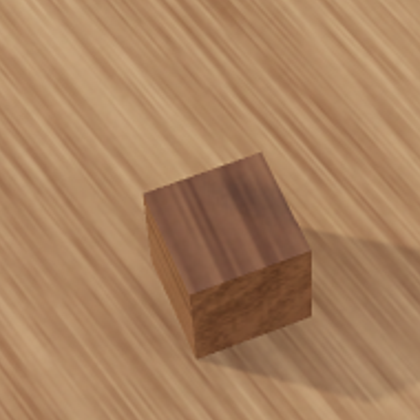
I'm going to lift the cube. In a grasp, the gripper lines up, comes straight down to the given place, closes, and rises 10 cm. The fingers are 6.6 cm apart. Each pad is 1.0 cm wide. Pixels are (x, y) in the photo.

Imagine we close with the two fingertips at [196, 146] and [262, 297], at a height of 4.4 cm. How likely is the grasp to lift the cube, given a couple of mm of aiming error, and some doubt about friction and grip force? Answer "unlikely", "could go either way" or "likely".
could go either way
